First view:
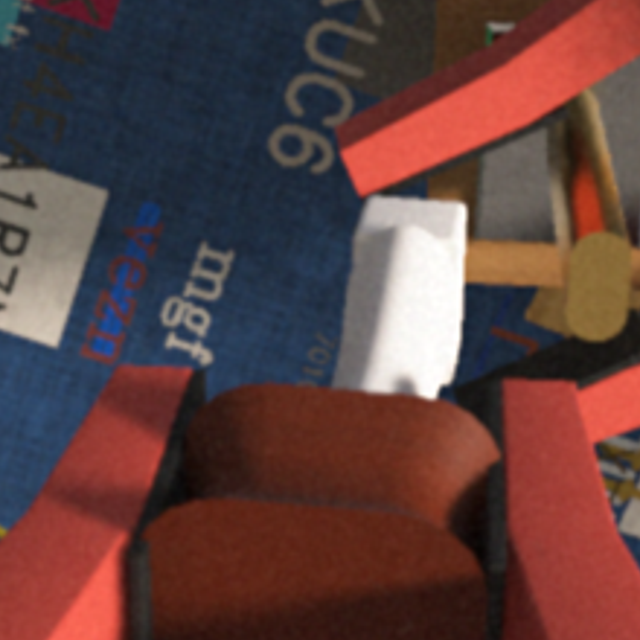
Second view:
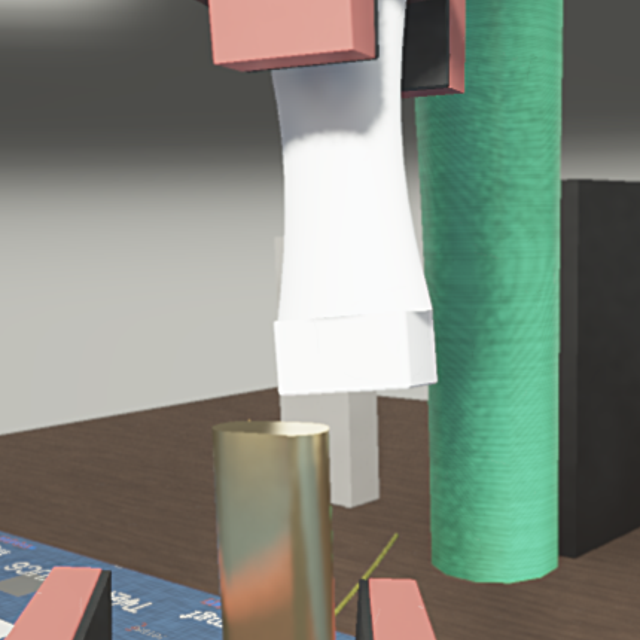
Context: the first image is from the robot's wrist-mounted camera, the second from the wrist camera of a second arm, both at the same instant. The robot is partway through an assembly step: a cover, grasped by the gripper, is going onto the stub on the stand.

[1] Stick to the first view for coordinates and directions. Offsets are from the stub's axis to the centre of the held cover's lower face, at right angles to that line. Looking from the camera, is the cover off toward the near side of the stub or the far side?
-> Near side
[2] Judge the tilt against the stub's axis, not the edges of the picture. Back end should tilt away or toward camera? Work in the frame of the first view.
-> toward
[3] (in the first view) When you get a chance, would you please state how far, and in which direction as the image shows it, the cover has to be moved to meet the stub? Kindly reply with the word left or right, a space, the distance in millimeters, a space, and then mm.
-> right 22 mm
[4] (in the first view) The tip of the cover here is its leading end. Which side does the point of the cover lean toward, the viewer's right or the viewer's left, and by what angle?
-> The viewer's right, 5°
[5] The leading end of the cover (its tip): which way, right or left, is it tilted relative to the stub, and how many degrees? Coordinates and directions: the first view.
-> Right, 5°
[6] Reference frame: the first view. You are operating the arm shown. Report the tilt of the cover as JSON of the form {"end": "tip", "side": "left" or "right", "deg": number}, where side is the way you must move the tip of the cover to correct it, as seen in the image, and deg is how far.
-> {"end": "tip", "side": "left", "deg": 5}
